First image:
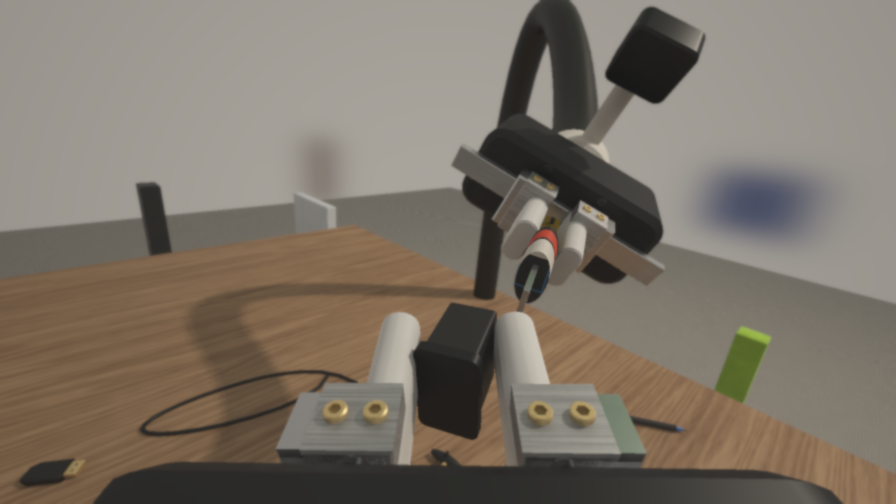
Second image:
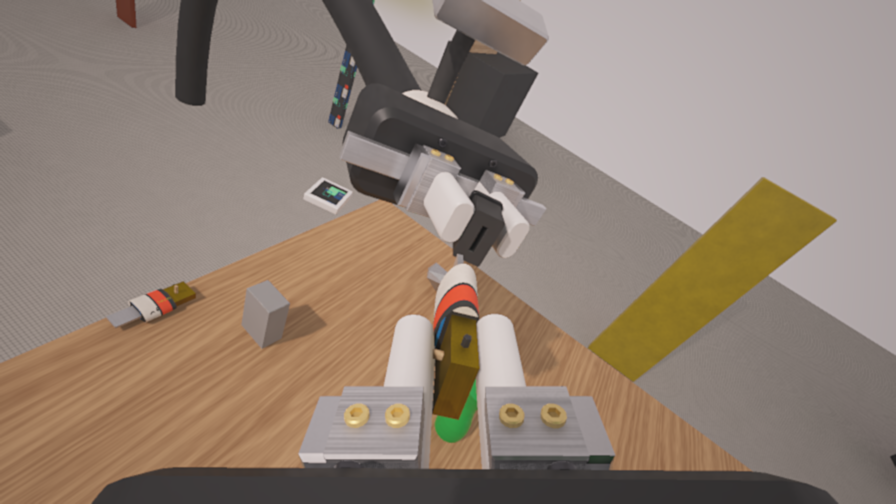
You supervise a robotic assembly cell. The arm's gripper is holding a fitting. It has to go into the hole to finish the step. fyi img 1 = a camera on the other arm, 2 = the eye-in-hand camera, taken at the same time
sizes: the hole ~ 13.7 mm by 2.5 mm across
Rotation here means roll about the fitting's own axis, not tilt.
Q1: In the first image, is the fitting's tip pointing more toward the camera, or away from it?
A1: Toward
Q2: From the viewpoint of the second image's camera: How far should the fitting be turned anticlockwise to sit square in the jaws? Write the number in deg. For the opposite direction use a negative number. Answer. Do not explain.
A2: +16
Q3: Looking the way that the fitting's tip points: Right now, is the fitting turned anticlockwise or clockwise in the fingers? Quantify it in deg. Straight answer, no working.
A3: 16° clockwise
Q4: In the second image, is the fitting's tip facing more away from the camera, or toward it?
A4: Away
